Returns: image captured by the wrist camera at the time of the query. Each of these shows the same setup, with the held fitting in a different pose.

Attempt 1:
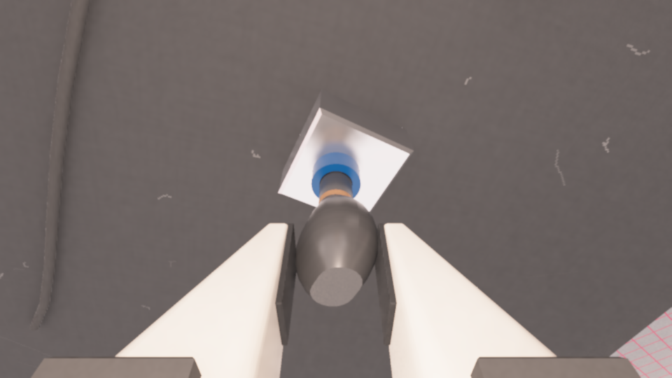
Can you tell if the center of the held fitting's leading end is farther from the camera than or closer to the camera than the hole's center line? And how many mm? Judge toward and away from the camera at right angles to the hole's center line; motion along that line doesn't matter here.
0.0 mm

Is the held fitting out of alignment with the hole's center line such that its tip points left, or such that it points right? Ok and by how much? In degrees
0 deg

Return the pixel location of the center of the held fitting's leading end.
(336, 185)

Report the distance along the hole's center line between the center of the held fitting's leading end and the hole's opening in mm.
0.2 mm

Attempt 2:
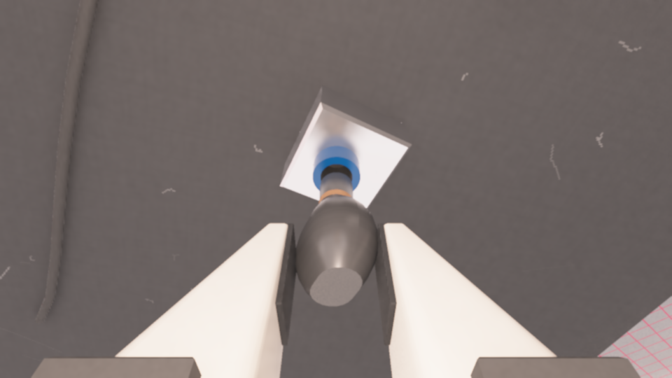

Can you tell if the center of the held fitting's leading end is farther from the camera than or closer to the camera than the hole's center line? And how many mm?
0.0 mm

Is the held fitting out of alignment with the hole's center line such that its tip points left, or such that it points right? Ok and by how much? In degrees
0 deg

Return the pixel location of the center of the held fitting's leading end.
(336, 185)

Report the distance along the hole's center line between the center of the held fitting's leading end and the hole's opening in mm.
3.9 mm

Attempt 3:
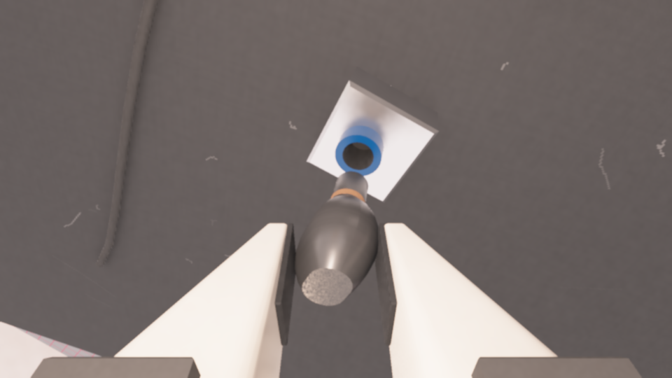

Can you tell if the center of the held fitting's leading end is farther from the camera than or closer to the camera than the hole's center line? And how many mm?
3.6 mm farther

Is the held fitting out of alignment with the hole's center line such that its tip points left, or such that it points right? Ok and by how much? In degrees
2 deg left

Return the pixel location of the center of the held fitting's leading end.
(352, 184)

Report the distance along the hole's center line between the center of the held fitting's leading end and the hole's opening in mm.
9.6 mm

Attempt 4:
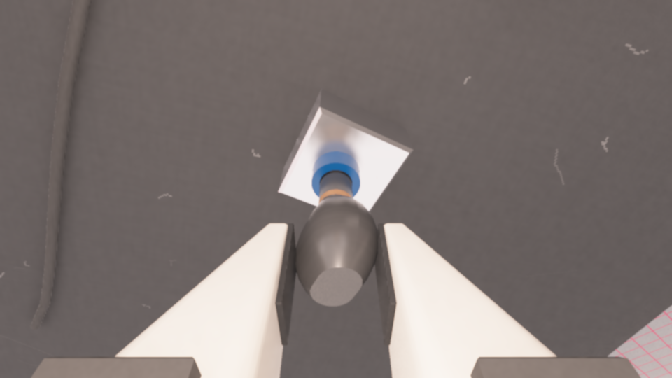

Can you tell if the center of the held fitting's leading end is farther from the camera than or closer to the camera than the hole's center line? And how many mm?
0.0 mm

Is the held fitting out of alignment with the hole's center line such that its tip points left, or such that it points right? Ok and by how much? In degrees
0 deg

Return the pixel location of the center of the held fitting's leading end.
(336, 185)

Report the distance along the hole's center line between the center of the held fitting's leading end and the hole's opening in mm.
0.7 mm

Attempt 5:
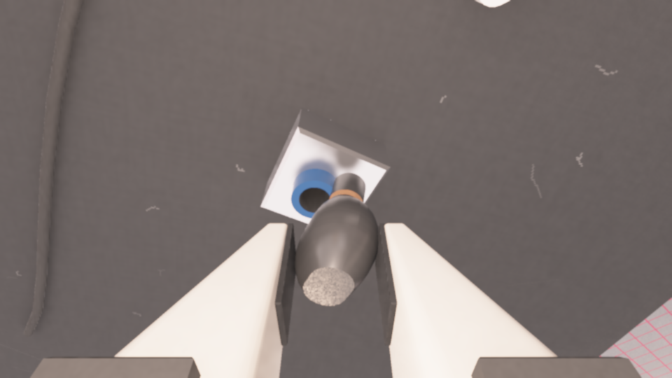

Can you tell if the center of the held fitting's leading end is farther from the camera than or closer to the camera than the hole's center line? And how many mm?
6.2 mm closer

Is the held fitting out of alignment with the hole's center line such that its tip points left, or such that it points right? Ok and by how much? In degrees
9 deg right

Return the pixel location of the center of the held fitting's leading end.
(349, 185)

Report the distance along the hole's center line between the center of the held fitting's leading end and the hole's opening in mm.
0.8 mm

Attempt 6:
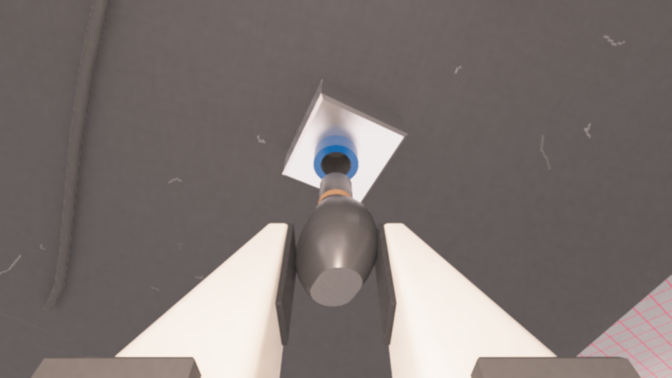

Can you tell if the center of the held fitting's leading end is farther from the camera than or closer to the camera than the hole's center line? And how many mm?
0.0 mm

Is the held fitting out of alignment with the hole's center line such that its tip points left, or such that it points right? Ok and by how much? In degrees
0 deg

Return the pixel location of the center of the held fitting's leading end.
(336, 185)

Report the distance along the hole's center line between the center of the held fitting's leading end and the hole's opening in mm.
10.9 mm
